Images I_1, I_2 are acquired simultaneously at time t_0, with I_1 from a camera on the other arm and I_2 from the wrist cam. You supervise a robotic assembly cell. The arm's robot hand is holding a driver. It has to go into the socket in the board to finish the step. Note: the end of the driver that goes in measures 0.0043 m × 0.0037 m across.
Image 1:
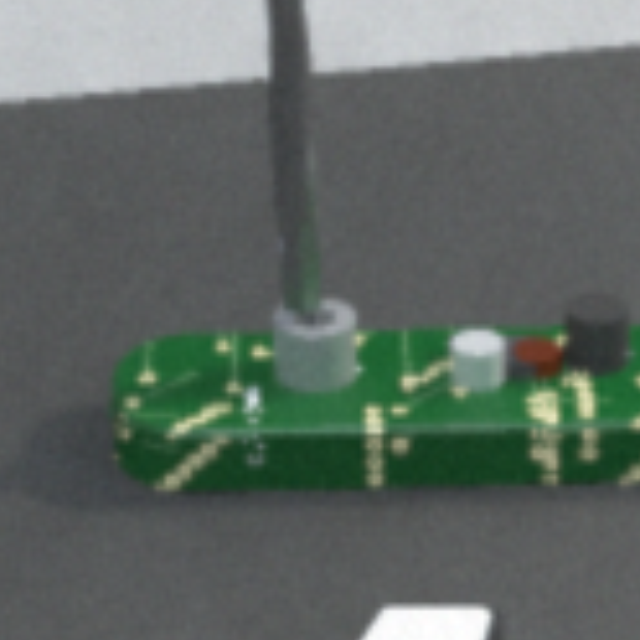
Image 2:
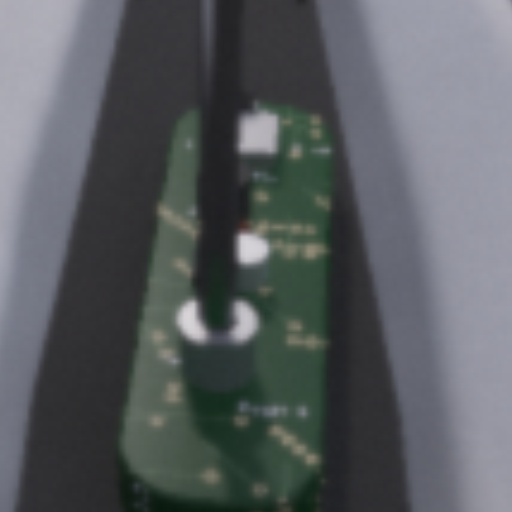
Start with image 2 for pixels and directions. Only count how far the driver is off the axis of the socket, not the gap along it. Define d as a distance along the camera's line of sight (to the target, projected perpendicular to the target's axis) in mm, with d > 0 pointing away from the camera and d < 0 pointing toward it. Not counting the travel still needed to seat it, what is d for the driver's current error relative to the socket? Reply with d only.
-1.2
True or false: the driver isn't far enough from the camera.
True
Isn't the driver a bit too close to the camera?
Yes
